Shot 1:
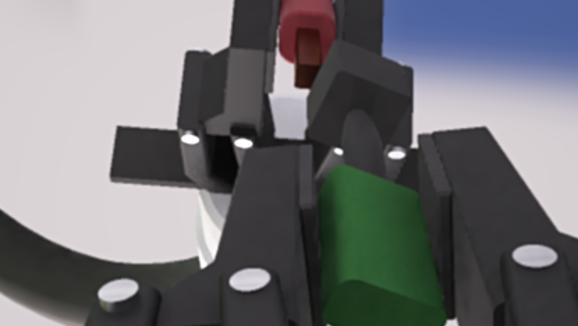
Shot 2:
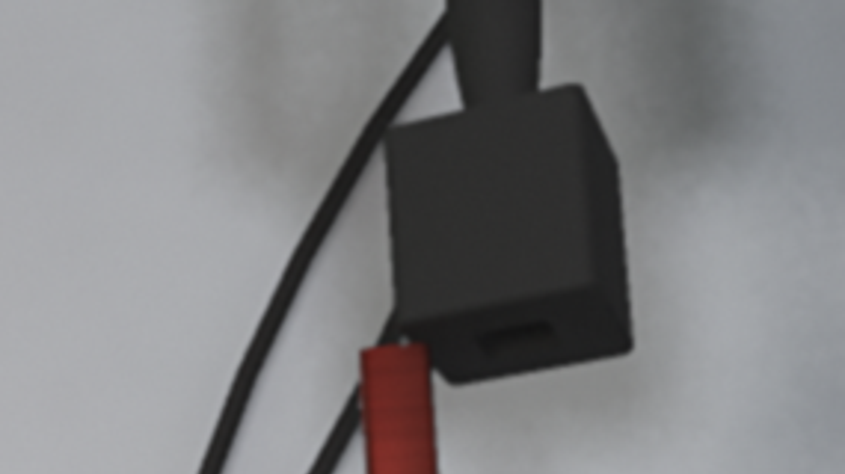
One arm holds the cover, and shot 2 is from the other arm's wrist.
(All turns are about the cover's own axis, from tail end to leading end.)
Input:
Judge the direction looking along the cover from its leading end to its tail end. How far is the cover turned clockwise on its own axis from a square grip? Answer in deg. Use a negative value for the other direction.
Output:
-29
